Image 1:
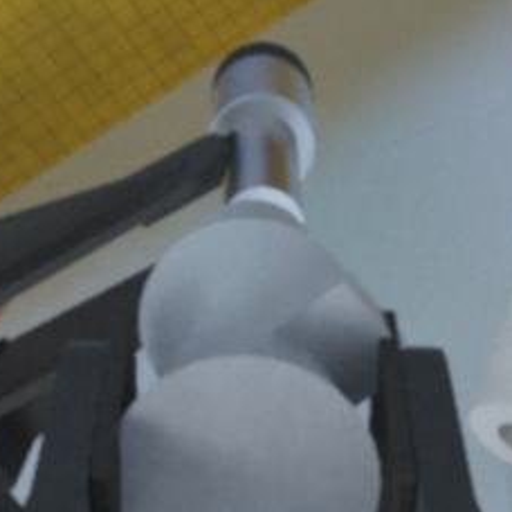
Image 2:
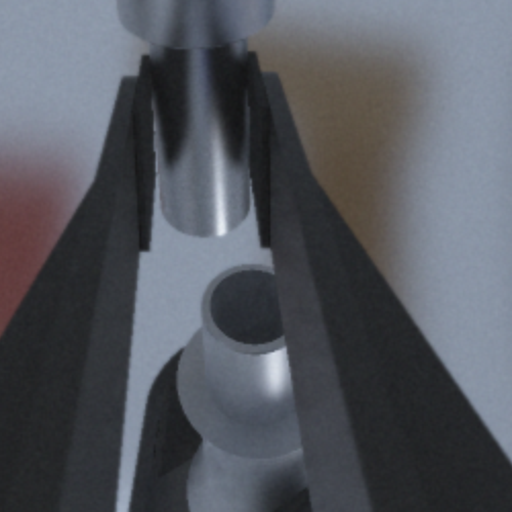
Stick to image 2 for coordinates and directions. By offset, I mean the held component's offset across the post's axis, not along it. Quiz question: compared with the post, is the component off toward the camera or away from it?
Away from it
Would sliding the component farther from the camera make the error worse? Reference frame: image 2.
Yes
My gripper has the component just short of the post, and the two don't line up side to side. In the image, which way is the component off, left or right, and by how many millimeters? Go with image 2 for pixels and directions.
Right, 7.1 mm
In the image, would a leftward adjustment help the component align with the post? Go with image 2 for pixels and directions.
Yes
